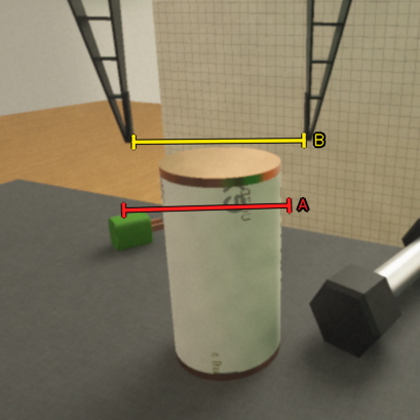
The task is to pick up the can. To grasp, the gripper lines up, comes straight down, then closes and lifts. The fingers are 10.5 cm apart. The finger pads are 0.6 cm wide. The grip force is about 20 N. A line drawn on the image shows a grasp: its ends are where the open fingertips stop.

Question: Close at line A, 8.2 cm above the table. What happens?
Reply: It slips out as the fingers close.
